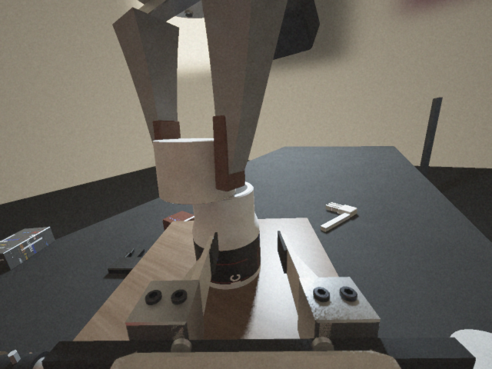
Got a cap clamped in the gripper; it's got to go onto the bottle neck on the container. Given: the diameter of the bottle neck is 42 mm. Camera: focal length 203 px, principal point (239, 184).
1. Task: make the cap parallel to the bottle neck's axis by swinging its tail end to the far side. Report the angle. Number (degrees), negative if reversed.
-1

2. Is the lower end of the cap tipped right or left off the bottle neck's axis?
left

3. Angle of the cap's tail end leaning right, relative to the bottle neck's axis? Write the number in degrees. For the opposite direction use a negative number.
3

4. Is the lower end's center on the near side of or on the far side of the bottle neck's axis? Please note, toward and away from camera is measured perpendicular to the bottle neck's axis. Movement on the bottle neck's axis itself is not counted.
near side

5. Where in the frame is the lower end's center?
(198, 191)

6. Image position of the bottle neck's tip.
(222, 188)

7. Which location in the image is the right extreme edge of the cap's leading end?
(235, 189)

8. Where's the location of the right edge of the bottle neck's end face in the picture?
(251, 185)

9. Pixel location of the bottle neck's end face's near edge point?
(225, 198)

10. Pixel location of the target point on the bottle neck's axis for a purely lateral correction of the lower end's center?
(222, 184)

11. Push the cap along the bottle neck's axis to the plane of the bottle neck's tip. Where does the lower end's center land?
(199, 195)

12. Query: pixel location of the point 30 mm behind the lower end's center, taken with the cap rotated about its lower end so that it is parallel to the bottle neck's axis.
(192, 142)
